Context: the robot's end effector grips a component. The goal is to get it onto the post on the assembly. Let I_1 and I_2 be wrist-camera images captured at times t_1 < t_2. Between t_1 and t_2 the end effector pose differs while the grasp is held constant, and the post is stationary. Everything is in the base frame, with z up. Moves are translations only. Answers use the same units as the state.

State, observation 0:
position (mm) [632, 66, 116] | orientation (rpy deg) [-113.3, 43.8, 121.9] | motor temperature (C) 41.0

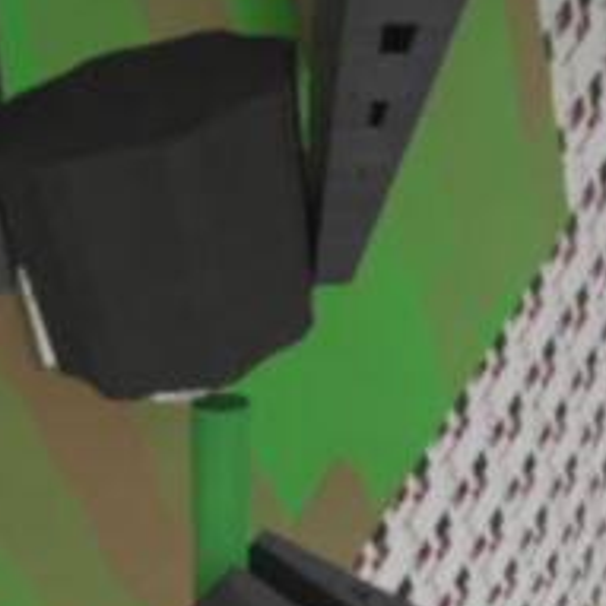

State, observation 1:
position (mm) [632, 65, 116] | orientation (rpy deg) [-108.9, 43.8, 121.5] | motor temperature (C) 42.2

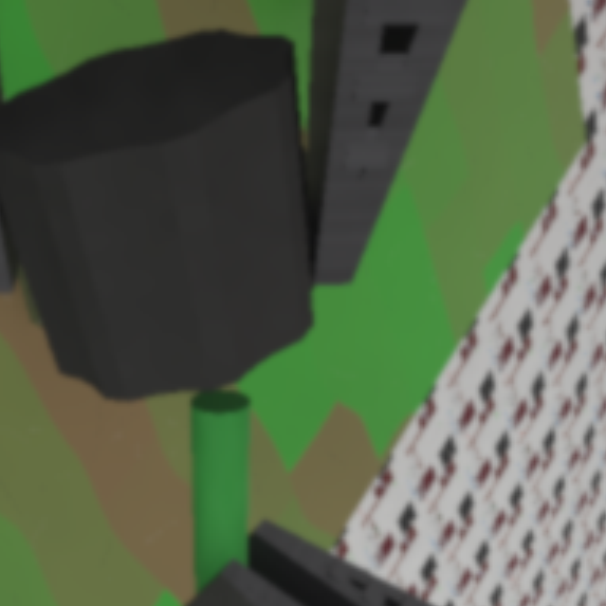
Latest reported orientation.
[-108.9, 43.8, 121.5]

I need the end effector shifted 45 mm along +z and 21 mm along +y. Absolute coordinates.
[632, 86, 161]
